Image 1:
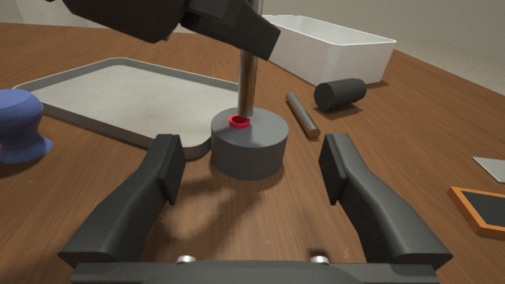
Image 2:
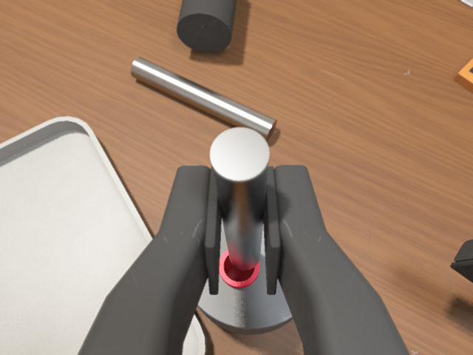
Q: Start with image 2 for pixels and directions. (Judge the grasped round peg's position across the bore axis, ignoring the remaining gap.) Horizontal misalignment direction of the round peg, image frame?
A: right

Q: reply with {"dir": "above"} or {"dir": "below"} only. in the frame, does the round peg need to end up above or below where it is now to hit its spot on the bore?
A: {"dir": "below"}
